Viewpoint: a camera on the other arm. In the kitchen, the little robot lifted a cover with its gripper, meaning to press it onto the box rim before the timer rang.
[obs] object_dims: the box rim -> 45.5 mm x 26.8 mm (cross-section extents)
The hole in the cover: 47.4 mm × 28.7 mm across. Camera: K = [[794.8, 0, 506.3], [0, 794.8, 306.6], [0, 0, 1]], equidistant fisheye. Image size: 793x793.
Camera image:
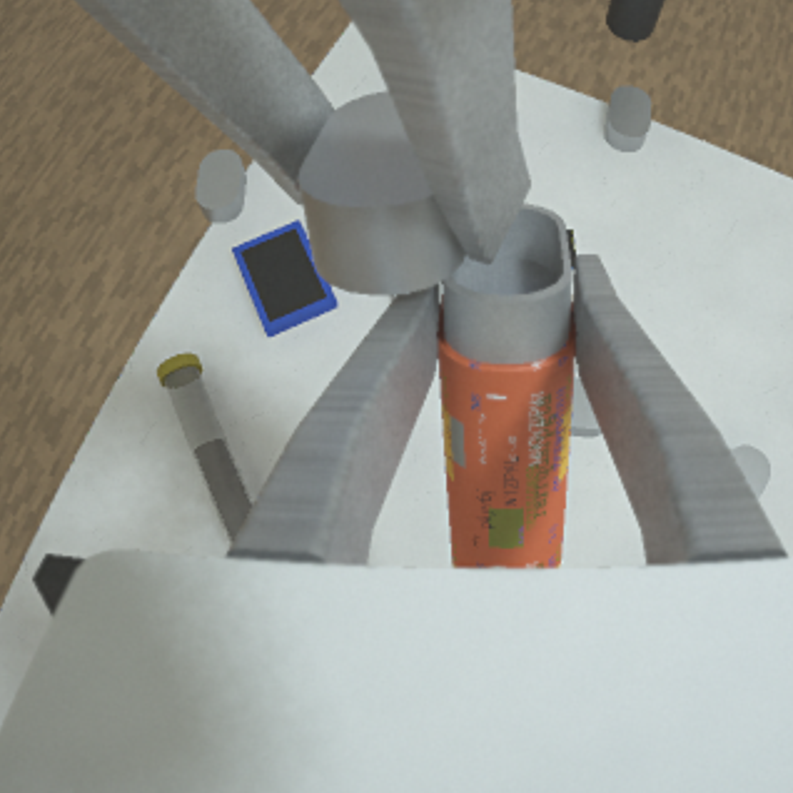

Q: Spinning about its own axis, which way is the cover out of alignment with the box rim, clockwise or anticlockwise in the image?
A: It's out clockwise.
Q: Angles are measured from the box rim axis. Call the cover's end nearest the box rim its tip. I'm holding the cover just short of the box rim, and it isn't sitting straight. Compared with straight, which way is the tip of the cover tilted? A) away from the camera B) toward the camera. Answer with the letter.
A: A
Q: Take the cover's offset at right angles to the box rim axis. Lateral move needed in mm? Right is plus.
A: 22.9 mm
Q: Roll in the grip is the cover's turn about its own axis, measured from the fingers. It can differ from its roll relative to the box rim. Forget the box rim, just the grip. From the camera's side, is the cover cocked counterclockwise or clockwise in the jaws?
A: counterclockwise
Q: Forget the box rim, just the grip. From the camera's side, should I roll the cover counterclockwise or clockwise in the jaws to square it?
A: clockwise
